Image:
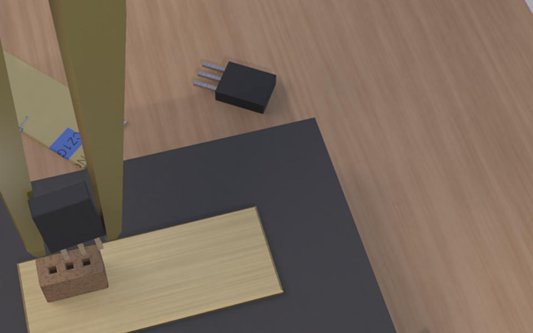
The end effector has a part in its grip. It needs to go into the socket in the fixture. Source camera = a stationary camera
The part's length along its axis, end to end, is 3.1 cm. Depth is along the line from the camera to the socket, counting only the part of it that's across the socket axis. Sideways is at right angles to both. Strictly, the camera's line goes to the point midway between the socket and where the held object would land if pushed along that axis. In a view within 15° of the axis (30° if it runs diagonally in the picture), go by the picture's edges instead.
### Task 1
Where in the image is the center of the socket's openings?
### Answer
(69, 265)
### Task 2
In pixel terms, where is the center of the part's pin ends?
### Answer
(84, 253)
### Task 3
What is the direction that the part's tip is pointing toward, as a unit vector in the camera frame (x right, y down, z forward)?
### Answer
[0.06, 0.55, 0.83]
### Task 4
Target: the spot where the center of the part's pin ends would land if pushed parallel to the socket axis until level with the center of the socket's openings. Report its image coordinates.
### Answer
(87, 260)
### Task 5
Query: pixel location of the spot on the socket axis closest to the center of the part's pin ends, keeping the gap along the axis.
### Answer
(66, 257)
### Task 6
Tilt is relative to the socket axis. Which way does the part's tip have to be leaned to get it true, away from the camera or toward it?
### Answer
Away
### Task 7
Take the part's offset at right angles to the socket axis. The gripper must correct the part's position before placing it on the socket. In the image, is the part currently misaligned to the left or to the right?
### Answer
To the right
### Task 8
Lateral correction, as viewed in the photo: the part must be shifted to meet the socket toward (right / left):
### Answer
Left
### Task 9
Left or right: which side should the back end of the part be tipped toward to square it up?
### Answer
Right
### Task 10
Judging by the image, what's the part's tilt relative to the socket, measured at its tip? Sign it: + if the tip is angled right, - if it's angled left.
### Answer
3°
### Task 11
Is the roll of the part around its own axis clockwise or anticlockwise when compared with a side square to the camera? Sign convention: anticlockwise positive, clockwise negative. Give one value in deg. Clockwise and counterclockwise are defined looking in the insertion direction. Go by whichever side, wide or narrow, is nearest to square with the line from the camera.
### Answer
-8
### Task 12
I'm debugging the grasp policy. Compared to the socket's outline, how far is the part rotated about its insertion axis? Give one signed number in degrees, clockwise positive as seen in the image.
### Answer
-4°
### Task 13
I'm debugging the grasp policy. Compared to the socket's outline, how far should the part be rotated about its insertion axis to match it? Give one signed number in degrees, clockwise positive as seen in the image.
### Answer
4°
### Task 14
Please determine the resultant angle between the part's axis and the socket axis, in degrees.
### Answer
5
